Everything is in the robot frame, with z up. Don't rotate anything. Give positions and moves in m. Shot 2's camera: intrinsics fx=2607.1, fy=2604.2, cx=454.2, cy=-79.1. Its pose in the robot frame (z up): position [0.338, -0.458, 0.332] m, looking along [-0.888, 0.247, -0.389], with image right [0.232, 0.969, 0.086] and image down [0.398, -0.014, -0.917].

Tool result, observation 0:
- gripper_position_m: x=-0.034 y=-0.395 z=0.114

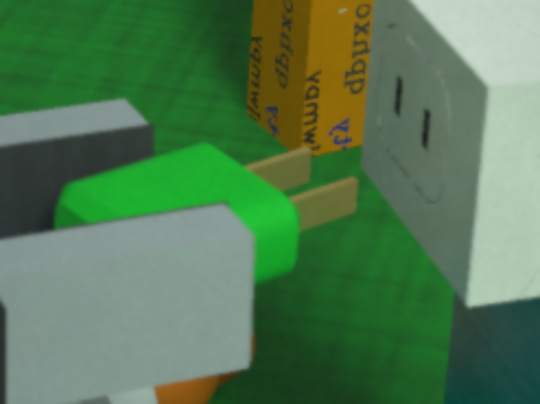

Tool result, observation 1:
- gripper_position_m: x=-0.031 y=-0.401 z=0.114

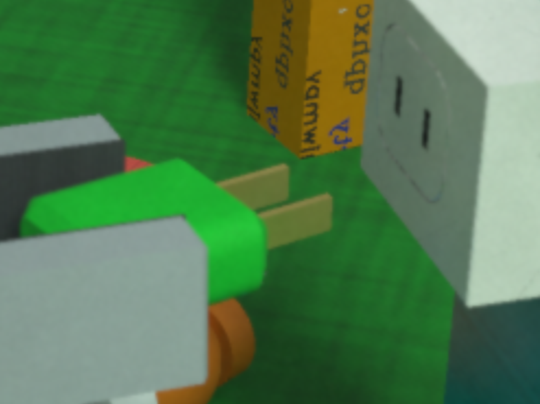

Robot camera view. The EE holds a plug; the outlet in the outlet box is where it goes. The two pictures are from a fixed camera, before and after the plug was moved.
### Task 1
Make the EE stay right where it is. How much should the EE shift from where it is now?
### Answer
x=0.000 y=0.000 z=0.000
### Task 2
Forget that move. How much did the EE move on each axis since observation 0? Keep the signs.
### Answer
x=0.003 y=-0.006 z=0.000
